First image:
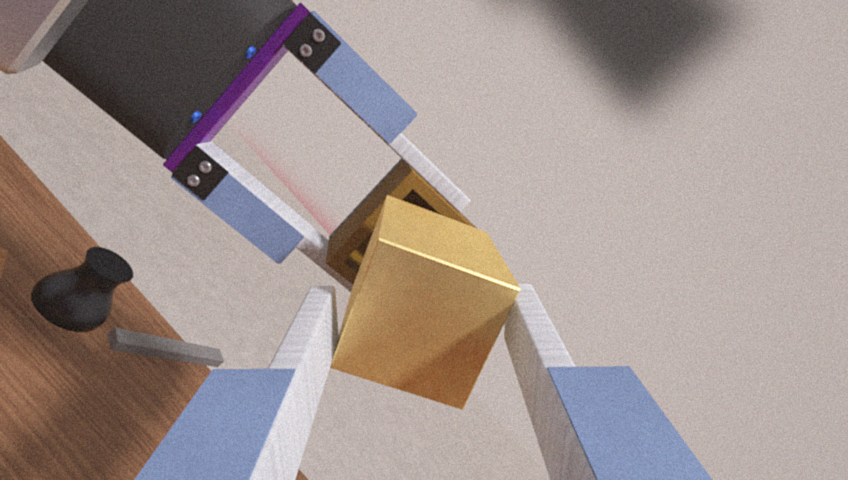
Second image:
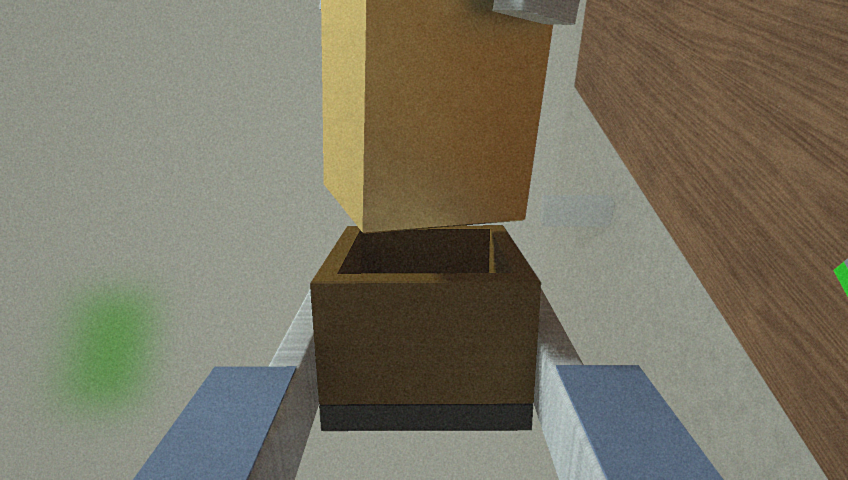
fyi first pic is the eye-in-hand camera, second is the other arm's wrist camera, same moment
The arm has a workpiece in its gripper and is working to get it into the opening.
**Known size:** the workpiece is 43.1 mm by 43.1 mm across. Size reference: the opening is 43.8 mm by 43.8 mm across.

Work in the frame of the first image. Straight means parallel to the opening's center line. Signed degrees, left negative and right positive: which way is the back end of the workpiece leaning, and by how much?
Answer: -6°
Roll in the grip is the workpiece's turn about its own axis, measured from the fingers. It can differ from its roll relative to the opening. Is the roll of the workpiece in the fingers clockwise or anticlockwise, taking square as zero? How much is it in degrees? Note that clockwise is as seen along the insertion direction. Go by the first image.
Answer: Clockwise, 22 degrees
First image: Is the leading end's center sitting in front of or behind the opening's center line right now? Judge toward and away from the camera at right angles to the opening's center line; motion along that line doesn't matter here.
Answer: In front
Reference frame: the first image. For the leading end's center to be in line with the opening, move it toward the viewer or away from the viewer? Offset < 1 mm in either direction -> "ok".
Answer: Away
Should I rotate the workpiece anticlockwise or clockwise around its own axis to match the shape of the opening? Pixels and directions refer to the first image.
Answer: Clockwise
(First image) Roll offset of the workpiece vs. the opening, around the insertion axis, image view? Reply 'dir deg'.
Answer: ccw 23
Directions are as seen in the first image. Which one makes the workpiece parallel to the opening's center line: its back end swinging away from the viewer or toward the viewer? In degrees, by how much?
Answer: Away, 3 degrees
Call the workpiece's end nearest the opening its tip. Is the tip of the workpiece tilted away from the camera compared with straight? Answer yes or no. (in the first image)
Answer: yes
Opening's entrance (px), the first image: (414, 257)
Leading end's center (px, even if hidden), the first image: (418, 261)
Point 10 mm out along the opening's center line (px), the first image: (417, 265)
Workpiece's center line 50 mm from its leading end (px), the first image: (422, 314)
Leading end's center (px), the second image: (416, 202)
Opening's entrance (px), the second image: (425, 247)
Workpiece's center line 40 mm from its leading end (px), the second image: (425, 48)
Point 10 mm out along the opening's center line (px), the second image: (425, 214)
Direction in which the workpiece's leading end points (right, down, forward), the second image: [-0.06, 0.93, 0.35]
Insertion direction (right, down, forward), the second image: [0.01, 0.96, 0.27]
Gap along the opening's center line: 14.1 mm
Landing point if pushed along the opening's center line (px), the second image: (416, 250)
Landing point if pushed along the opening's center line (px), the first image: (414, 250)
